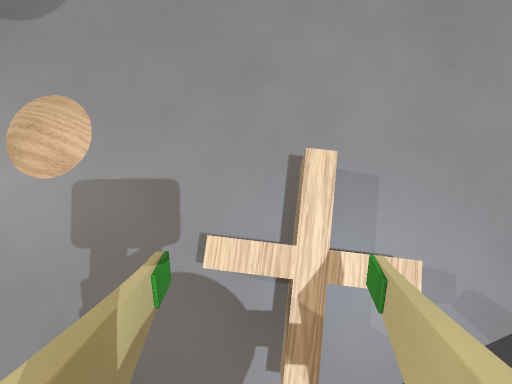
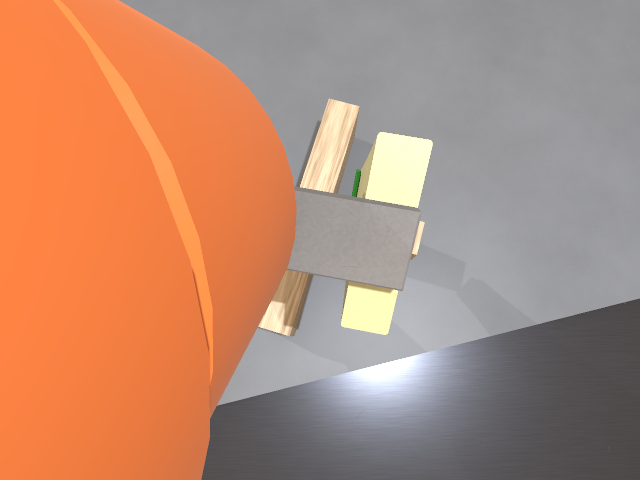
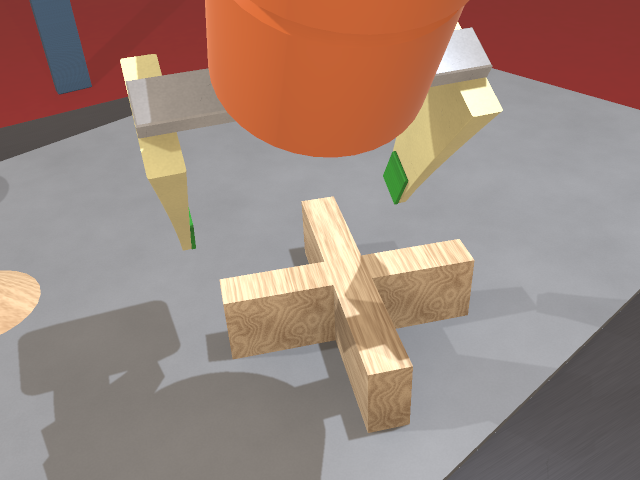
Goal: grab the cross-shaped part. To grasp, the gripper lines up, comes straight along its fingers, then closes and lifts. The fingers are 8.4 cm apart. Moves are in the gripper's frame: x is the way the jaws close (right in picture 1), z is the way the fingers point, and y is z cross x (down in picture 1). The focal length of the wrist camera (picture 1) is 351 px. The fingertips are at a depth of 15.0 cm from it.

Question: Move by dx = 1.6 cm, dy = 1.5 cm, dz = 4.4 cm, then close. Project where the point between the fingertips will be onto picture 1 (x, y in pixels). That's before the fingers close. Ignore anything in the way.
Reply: [295, 247]

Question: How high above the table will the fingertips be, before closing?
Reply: 2.6 cm

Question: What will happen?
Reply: A finger hits the cross-shaped part on the way in.

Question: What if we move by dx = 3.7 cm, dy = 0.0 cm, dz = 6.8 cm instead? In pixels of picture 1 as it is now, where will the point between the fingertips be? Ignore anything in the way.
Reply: [329, 207]

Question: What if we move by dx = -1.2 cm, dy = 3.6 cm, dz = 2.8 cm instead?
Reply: [245, 295]

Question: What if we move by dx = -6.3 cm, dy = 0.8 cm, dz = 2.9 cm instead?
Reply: [146, 249]

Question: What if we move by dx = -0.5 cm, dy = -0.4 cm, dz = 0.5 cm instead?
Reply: [256, 252]

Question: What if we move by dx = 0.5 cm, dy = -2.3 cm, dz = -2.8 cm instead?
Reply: [284, 253]

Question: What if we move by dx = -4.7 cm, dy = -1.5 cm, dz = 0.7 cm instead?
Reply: [161, 227]

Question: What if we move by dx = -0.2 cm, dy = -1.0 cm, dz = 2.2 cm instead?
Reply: [264, 224]

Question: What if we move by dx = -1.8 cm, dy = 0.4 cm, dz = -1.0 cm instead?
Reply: [223, 289]
